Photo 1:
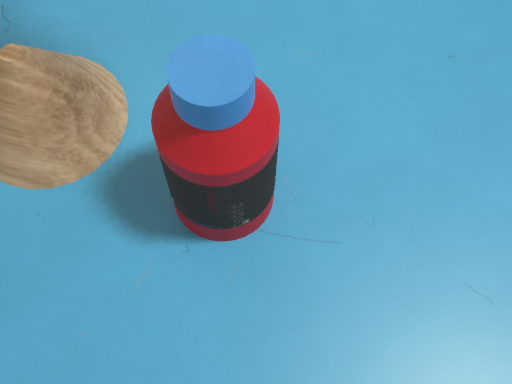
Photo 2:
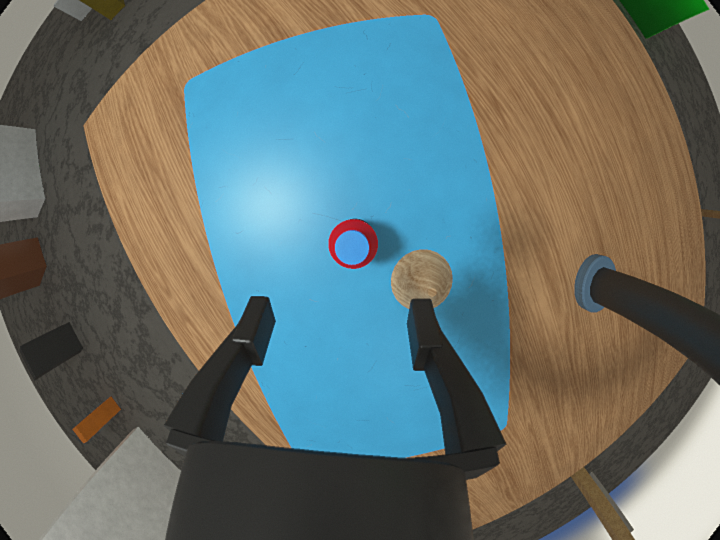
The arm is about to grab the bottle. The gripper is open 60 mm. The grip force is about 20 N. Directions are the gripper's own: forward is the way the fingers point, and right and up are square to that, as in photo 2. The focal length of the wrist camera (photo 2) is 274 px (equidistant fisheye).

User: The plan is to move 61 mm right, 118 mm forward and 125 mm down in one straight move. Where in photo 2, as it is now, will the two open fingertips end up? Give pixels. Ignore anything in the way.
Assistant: (381, 316) and (436, 316)

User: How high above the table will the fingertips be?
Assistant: 46 mm

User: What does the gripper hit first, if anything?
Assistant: Nothing
